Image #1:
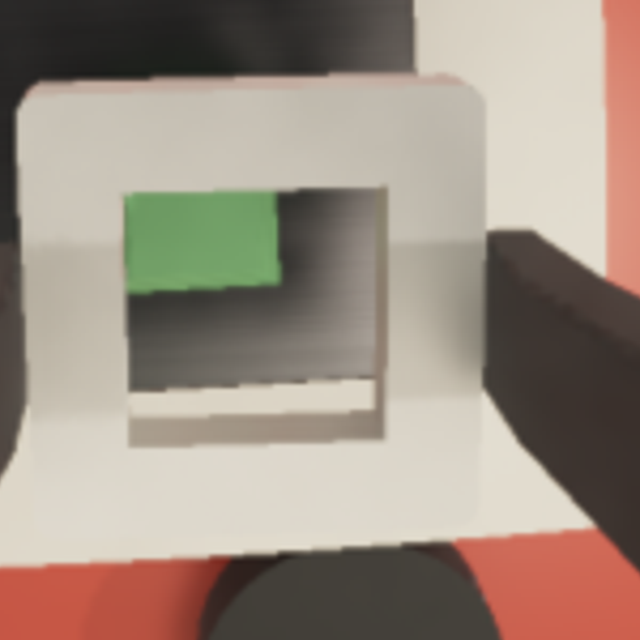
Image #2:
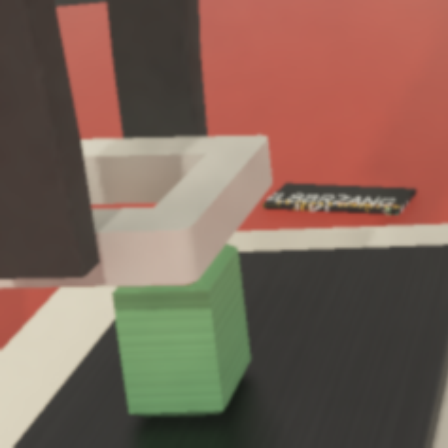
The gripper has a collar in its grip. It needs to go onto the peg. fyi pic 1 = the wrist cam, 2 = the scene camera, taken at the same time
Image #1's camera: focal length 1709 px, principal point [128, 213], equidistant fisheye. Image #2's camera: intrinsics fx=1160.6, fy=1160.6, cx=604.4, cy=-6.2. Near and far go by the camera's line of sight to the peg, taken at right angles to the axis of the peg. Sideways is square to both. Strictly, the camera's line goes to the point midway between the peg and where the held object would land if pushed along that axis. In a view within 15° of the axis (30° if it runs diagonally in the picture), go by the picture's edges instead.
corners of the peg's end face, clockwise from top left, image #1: [123, 150], [254, 142], [260, 270], [131, 278]
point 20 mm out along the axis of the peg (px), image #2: [162, 157]
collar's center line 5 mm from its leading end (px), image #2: [117, 204]
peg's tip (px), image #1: [192, 211]
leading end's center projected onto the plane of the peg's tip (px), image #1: [246, 275]
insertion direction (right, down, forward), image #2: [0.03, 0.97, 0.23]
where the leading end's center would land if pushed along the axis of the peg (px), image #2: [126, 273]
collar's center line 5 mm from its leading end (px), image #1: [253, 307]
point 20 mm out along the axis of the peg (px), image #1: [197, 254]
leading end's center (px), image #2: [120, 230]
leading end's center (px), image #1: [250, 294]
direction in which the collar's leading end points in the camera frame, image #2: [0.03, 0.97, 0.23]
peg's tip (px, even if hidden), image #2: [175, 259]

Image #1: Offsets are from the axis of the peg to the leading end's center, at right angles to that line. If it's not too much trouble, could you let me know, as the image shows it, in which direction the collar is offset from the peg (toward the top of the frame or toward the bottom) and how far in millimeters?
Toward the bottom of the frame, 6.7 mm

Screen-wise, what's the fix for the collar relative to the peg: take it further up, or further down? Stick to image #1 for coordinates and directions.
Take it further up on the screen.
